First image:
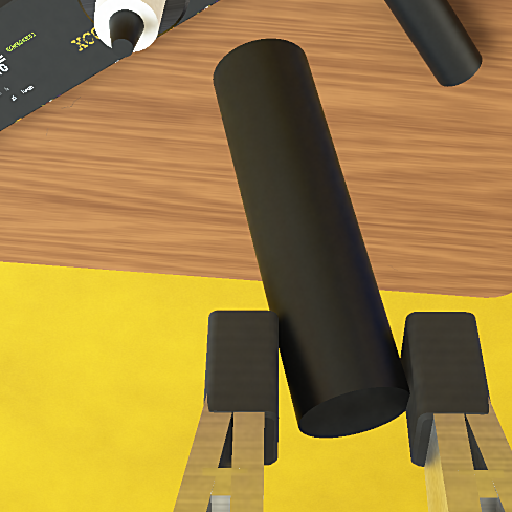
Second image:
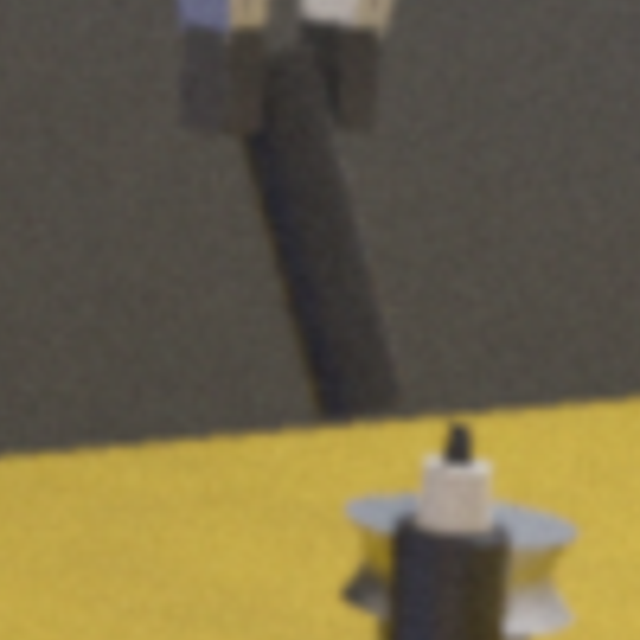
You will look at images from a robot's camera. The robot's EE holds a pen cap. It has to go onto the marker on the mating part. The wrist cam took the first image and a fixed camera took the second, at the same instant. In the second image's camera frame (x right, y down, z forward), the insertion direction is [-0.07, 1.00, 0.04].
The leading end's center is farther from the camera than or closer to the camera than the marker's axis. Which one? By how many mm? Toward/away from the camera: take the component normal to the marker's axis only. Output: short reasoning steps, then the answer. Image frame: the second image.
The second image: leading end at (362, 407), marker at (460, 423)
The first image: leading end at (260, 70), marker at (122, 48)
Let g be the gap along the axis, d the offset away from the second image's camera, and s the offset to the right in the second image
s ≈ -14.7 mm
In the second image it looks 0.9 mm out along the axis: 0.98 g + 0.18 d = 0.9
In the first image it looks -0.8 mm out along the axis: 0.57 g + 0.68 d - 0.47 s = -0.8
Solving: g = 3.5 mm, d = -14.3 mm
Answer: 14.3 mm closer
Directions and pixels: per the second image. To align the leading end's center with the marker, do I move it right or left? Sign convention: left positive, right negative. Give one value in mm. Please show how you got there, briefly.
Leading end at (362, 407), marker at (460, 423)
Gap along the axis ≈ 3.5 mm
Pushed straight on, it lands at (361, 430)
Its miss has a component of 98.7 px left
Scale that way ≈ 6.71 px/mm
Offset = 98.7 / 6.71 = 14.7 mm
Answer: -14.7
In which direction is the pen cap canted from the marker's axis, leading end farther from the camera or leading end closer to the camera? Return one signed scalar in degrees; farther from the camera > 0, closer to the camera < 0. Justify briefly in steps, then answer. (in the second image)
If it were straight, the pen cap would be seen about 80° from end-on
It's seen about 81° from end-on
Its tail end leans 81 - 80 = 1° farther from the camera, so its leading end points closer to the camera
Answer: -1
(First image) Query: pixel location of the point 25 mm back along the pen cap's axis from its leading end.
(299, 211)
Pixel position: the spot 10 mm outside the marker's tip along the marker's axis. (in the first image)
(115, 88)
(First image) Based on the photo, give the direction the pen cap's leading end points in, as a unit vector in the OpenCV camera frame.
[-0.21, -0.84, 0.50]
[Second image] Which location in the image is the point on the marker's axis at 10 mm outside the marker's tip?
(465, 359)
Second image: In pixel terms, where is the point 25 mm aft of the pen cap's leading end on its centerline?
(318, 246)
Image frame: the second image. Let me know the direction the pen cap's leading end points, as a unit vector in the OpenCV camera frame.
[0.26, 0.96, -0.03]
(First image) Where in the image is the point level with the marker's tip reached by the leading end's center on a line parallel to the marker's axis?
(260, 57)
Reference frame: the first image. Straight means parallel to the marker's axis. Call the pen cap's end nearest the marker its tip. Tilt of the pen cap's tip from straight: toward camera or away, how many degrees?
Toward, 13°
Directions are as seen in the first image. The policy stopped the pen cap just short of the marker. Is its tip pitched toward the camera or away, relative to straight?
Its tip is pitched toward the camera.
